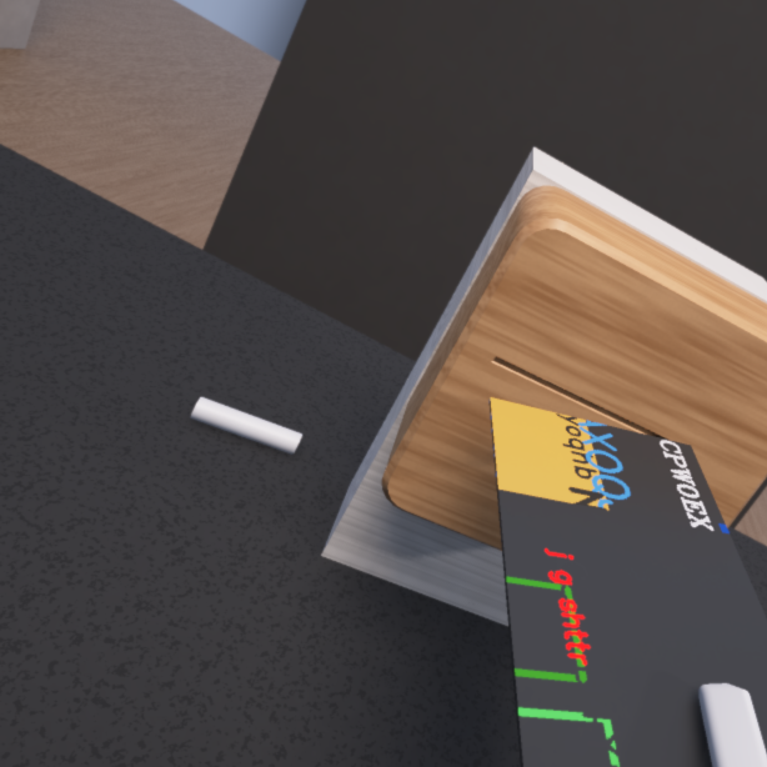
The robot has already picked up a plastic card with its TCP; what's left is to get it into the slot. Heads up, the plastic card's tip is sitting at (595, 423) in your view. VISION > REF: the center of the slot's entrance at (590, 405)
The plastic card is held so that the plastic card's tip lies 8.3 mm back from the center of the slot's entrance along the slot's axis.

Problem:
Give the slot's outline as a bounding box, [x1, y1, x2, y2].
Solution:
[496, 359, 677, 448]

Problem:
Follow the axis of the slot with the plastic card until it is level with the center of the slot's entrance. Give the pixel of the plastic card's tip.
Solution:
(592, 406)

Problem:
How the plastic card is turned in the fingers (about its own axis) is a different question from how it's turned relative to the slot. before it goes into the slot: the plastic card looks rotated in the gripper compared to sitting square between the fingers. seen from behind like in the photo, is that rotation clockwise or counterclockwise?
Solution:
clockwise

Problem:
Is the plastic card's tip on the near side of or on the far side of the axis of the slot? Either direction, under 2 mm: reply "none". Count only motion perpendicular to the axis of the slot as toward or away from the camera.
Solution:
none

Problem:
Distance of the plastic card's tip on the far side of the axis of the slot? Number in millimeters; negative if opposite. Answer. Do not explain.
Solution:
0

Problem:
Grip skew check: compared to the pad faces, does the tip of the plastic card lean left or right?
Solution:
Left

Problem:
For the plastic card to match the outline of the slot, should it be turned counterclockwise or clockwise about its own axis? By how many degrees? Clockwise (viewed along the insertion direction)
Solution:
Clockwise, 7.4 deg

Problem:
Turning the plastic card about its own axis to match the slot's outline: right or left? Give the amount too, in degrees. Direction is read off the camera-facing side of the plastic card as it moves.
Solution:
Right, 7.4 deg

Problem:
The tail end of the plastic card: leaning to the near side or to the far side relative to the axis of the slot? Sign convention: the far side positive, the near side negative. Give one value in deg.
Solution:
+9.7

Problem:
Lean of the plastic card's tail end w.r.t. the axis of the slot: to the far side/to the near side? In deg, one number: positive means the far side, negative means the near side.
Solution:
+9.7

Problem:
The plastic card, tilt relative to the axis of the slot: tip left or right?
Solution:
Left

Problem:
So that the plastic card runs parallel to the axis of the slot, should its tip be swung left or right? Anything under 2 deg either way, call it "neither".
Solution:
Right
